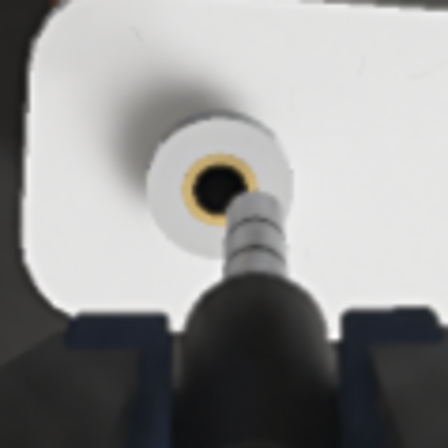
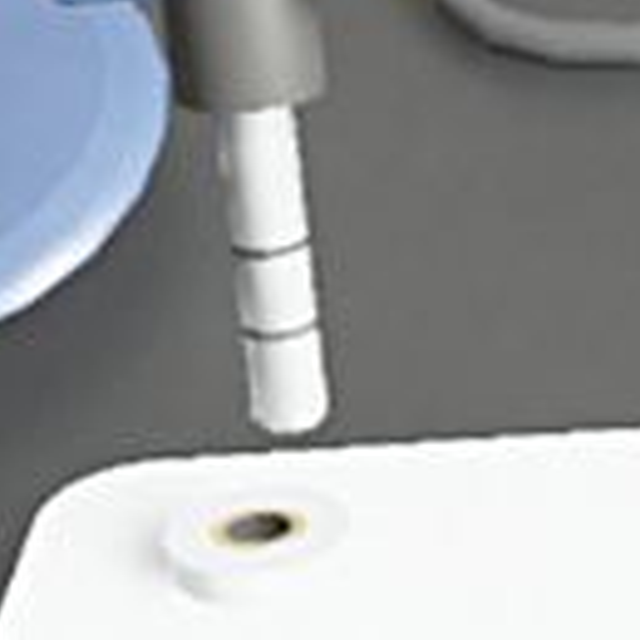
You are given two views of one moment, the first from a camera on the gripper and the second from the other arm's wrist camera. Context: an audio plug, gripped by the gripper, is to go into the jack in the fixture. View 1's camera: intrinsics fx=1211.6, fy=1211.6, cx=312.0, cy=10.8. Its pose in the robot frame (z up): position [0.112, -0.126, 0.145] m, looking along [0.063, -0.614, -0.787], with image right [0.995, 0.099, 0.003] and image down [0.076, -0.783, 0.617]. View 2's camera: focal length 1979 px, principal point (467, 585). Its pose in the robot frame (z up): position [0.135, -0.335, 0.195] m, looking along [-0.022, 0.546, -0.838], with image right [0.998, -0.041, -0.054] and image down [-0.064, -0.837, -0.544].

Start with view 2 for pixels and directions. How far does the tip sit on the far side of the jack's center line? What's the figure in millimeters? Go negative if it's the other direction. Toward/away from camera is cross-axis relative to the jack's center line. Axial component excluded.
0.4
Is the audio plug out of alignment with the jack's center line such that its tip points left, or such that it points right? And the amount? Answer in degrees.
0.1 deg right
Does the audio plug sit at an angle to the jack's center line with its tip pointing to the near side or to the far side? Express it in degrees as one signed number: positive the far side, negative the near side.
0.0
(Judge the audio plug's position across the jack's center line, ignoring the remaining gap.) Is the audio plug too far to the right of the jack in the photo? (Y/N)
Y
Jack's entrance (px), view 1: (220, 190)
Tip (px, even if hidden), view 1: (255, 215)
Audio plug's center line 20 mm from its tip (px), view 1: (255, 291)
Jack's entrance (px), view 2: (258, 528)
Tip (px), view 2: (290, 421)
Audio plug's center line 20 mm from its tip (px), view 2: (264, 207)
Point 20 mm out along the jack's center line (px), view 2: (231, 326)
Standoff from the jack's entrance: 10.2 mm
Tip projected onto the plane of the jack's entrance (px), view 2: (303, 520)
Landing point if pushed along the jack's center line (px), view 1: (255, 184)
